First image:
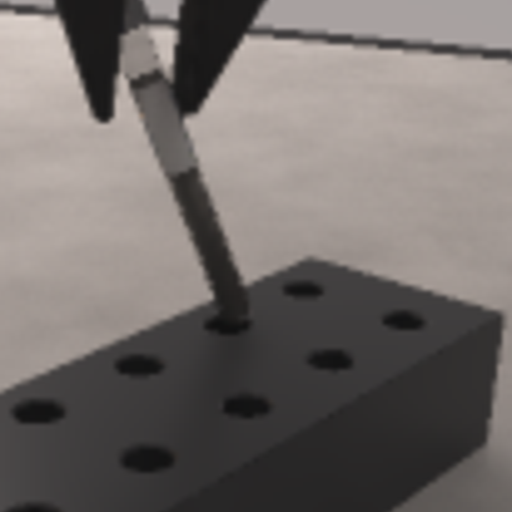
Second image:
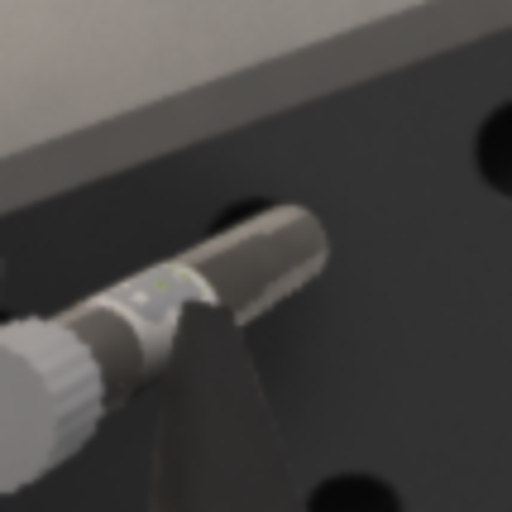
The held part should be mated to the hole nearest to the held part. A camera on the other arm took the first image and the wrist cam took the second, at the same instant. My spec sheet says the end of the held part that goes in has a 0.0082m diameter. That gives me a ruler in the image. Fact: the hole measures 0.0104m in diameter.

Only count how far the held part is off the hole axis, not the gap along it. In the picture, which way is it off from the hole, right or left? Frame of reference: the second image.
right
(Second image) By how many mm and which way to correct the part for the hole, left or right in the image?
3.6 mm left
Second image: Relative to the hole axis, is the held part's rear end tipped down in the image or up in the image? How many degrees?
Up, 3°
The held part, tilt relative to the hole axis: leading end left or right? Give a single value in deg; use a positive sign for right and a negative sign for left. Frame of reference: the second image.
21
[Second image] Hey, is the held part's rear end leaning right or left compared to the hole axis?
Left
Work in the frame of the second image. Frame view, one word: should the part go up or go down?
down
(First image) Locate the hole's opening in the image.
(227, 324)
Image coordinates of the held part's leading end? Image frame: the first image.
(237, 314)
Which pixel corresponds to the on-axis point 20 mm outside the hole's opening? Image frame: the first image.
(227, 242)
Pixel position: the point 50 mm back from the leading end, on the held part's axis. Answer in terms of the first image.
(161, 118)
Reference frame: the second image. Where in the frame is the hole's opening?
(255, 254)
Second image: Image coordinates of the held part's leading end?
(291, 244)
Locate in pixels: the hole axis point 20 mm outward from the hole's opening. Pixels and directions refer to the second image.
(272, 300)
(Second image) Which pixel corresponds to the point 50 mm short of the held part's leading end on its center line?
(130, 337)
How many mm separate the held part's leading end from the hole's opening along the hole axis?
1.5 mm
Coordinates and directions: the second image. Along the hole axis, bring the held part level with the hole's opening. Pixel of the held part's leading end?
(290, 241)
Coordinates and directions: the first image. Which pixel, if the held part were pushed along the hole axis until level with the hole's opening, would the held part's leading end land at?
(237, 319)
